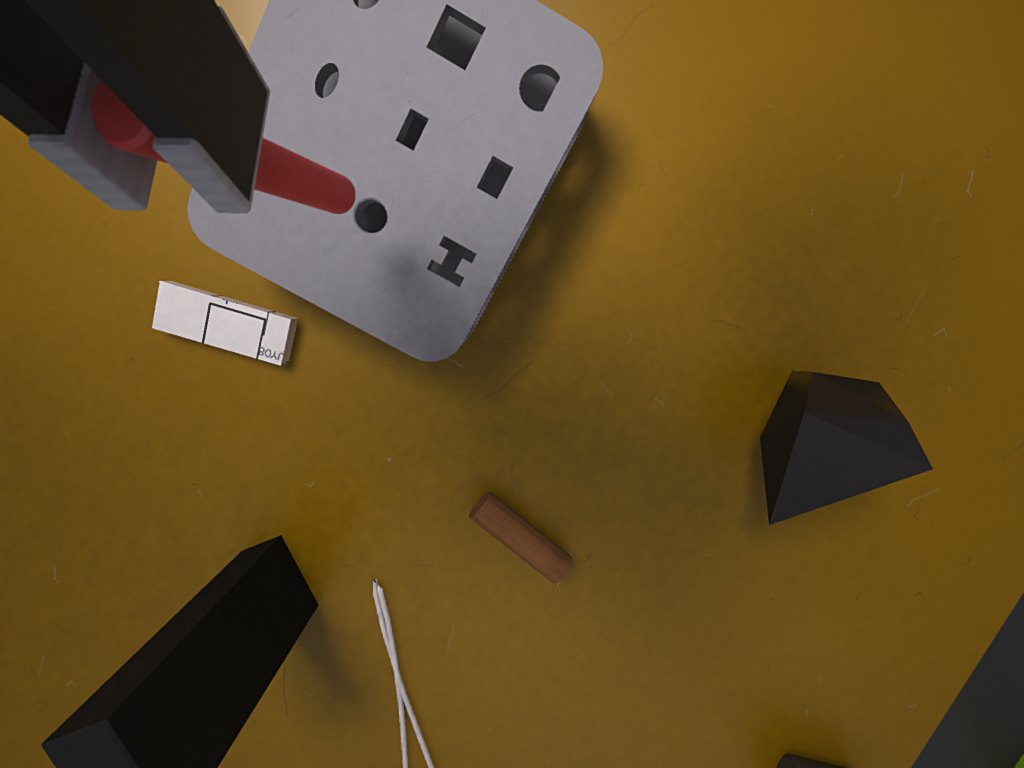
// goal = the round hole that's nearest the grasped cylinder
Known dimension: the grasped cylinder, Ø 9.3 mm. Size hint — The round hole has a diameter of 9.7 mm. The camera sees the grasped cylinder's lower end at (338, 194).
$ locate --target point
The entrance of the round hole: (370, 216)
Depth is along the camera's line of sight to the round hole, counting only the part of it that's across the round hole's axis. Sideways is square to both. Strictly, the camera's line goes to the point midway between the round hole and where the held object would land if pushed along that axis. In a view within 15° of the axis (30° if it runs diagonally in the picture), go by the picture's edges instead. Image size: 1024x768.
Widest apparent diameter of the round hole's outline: 34 px
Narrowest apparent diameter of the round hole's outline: 32 px
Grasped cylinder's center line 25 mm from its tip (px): (280, 172)
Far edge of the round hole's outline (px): (355, 209)
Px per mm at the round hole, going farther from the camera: 3.4
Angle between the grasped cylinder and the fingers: 25 degrees
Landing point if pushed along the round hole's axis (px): (370, 210)
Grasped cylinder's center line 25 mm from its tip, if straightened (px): (296, 173)
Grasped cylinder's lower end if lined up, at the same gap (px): (339, 201)
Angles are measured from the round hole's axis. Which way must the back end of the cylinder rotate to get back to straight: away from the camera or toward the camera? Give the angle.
Toward the camera, 7°
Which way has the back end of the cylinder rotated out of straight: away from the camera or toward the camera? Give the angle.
Away from the camera, 7°
